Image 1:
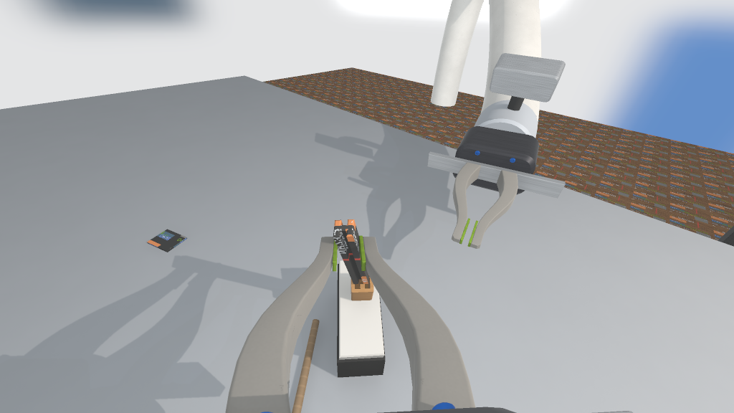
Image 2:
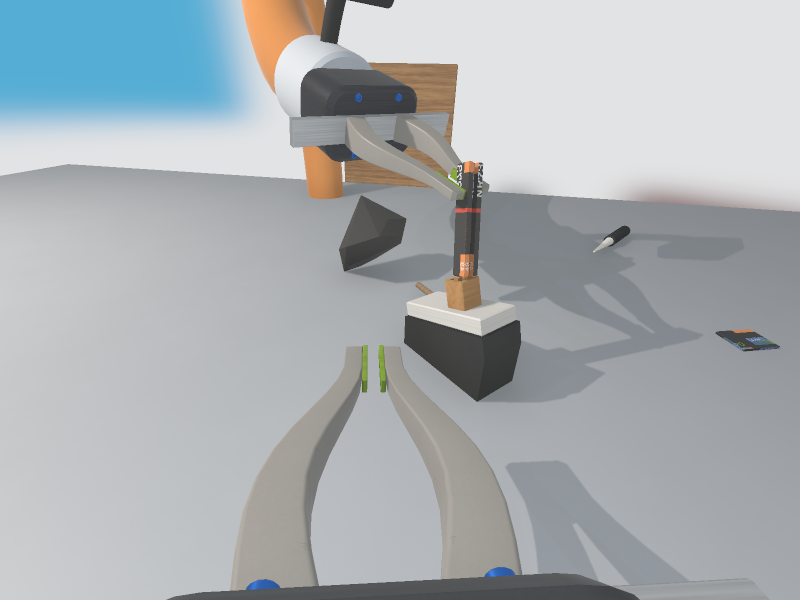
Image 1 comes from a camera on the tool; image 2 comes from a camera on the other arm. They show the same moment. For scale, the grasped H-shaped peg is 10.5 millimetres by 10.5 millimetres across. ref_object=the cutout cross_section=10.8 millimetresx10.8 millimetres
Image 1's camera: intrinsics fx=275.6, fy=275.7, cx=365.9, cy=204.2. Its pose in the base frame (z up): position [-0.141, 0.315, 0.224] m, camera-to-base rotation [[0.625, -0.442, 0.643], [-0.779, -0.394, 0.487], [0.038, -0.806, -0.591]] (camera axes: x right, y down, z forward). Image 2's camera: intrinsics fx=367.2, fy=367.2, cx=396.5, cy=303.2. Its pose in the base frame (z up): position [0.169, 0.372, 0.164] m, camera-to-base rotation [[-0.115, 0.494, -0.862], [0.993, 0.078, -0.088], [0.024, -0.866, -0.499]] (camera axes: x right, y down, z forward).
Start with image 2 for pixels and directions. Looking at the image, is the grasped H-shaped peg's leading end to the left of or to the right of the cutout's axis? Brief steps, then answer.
Tip at x=465, y=276, cutout at x=461, y=278
Gap along the axis ≈ 1.5 mm
Pushed straight in, it lands at x=465, y=278
Its miss has a component of 3.5 px to the right
Scale that way ≈ 1.64 px/mm
Offset = 3.5 / 1.64 = 2.1 mm
Final answer: right
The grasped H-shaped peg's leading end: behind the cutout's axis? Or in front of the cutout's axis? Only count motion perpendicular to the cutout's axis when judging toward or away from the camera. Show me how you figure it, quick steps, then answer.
Image 2: tip at x=465, y=276, cutout at x=461, y=278
Image 1: tip at x=361, y=277, cutout at x=362, y=281
Let g be the gap along the axis, d the offset away from image 2's camera, and s the offset to the right in image 2
s ≈ 2.1 mm
In image 2 it looks 1.1 mm out along the axis: 0.97 g + 0.23 d = 1.1
In image 1 it looks 2.7 mm out along the axis: 0.37 g - 0.77 d + 0.53 s = 2.7
Solving: g = 1.5 mm, d = -1.4 mm
Final answer: in front
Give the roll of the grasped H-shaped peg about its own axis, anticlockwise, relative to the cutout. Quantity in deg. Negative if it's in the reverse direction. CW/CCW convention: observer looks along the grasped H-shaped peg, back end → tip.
-5
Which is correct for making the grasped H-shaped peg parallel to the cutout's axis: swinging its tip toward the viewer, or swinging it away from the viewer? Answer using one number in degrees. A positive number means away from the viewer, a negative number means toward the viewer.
7
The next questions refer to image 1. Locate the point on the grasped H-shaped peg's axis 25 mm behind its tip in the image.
x=355, y=261
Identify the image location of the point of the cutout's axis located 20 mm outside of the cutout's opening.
x=363, y=269
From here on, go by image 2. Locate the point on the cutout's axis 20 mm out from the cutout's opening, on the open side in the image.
x=458, y=246
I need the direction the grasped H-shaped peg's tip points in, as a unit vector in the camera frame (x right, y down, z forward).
[-0.01, 0.98, 0.19]
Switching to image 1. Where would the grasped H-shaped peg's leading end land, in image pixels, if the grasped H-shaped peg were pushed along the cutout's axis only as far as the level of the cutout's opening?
x=361, y=277
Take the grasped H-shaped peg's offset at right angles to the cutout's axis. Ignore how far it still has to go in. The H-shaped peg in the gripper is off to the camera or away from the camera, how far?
Away from the camera, 2.3 mm.
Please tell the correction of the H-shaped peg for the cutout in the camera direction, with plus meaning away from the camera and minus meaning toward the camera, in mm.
-2.3 mm
